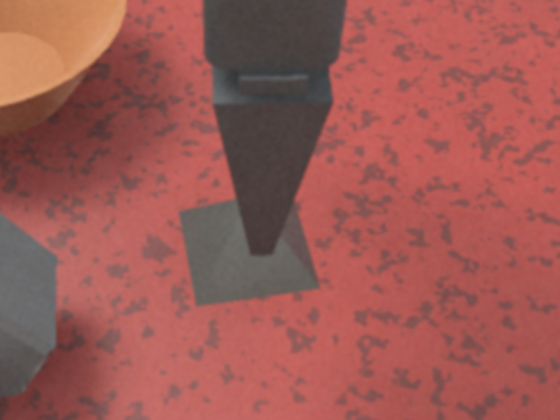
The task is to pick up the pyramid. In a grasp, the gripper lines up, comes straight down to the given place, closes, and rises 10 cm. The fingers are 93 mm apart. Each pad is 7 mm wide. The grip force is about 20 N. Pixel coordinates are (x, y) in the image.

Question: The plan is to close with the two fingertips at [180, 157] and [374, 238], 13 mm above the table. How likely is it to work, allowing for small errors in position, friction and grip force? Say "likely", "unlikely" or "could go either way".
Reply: unlikely
